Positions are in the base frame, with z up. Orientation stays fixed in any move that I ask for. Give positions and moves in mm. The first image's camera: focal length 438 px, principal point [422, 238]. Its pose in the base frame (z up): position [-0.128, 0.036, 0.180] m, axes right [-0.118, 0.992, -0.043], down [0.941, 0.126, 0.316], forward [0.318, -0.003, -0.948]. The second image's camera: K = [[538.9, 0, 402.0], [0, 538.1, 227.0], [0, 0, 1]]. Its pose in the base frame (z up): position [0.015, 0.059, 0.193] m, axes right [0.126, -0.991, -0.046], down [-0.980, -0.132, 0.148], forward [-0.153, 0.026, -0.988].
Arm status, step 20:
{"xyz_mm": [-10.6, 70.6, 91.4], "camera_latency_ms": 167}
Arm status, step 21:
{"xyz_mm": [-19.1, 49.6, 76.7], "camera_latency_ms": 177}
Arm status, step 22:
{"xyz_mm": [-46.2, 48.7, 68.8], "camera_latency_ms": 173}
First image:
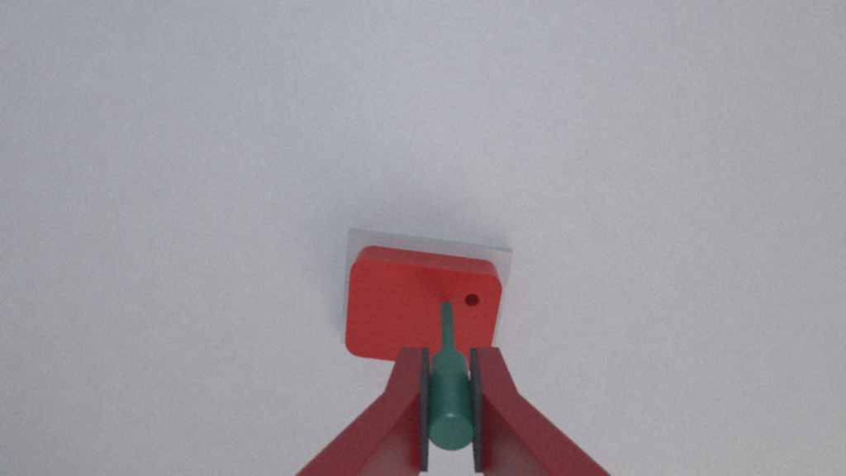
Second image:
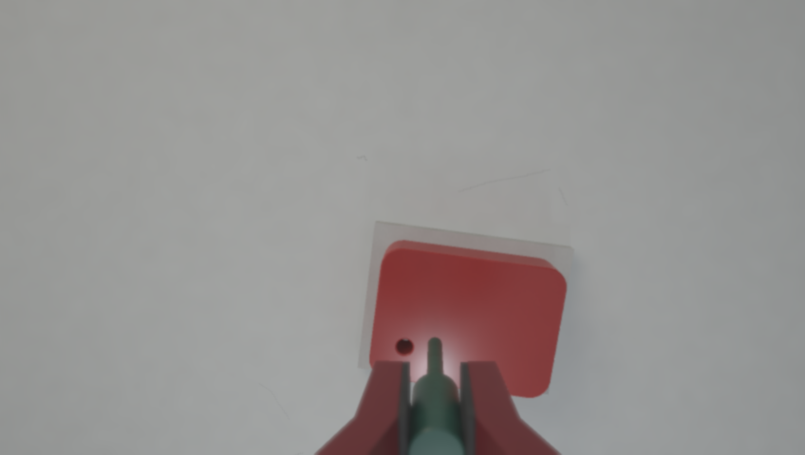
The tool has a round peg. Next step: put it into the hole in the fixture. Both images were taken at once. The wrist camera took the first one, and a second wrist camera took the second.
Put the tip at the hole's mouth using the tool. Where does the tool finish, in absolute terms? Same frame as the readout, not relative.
[-49.3, 58.4, 67.1]
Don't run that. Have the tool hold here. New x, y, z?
[-46.2, 48.7, 68.8]
